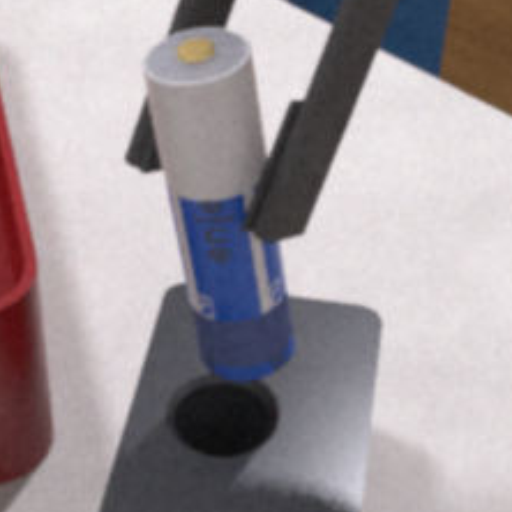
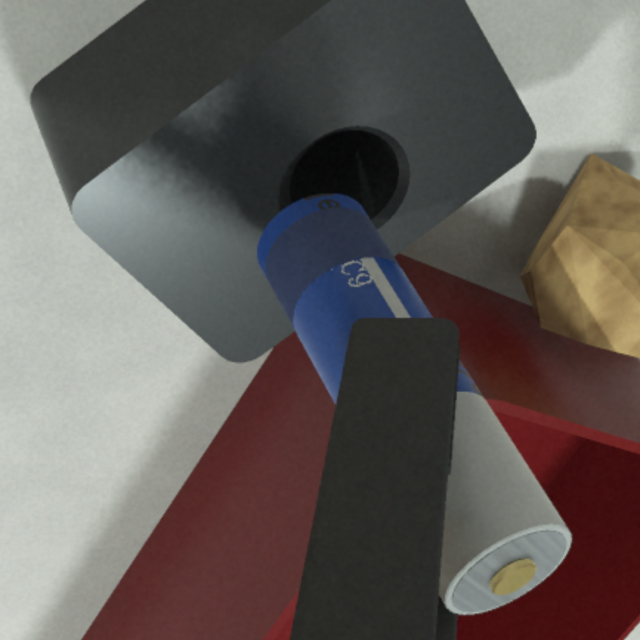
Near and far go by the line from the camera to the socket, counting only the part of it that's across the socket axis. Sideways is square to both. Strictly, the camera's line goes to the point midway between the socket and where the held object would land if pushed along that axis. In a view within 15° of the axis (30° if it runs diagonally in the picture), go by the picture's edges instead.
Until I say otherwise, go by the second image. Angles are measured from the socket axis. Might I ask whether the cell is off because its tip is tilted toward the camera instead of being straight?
Yes

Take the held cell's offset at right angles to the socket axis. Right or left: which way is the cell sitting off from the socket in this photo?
left
